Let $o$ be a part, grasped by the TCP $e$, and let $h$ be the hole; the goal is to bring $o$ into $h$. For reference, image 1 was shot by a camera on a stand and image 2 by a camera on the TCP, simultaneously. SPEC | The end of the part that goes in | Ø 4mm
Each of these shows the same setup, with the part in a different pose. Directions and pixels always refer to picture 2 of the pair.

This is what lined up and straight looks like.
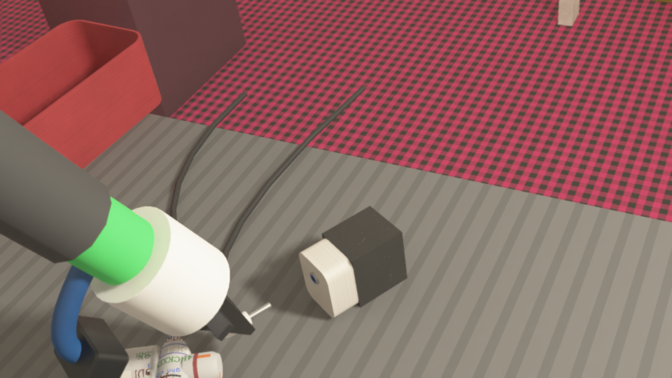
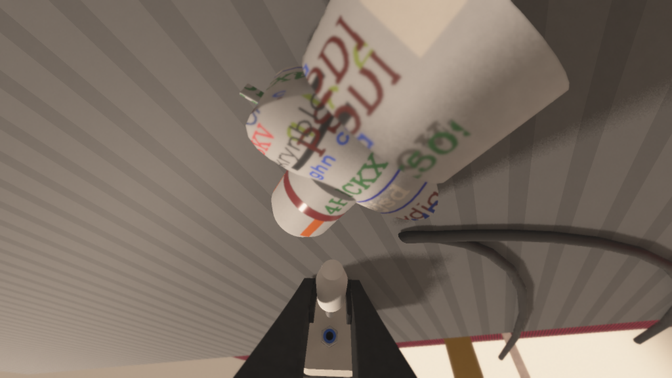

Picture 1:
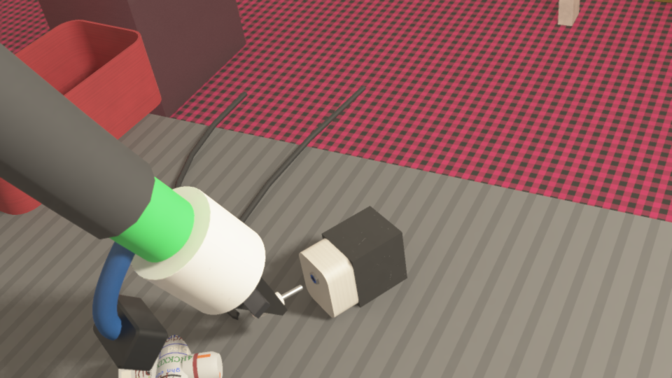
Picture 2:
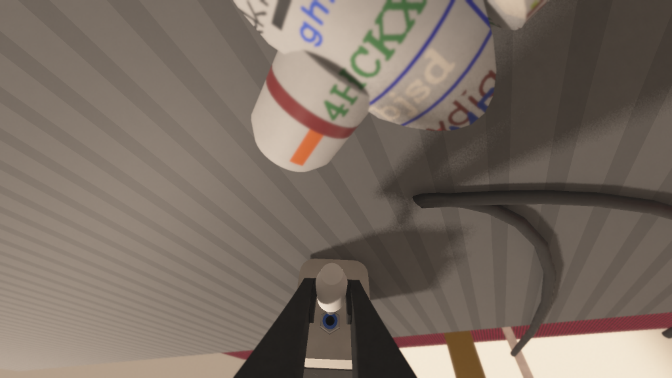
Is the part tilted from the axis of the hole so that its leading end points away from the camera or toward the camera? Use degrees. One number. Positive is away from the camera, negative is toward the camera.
3
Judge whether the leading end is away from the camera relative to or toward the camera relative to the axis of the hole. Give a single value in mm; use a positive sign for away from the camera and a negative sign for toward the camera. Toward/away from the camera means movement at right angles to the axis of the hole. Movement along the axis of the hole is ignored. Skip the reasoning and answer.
1.2
